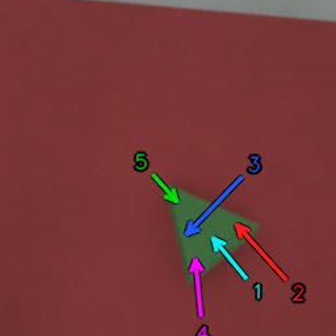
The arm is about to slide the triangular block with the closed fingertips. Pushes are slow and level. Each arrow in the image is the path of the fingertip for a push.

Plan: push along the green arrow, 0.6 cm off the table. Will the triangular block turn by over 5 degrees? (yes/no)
no
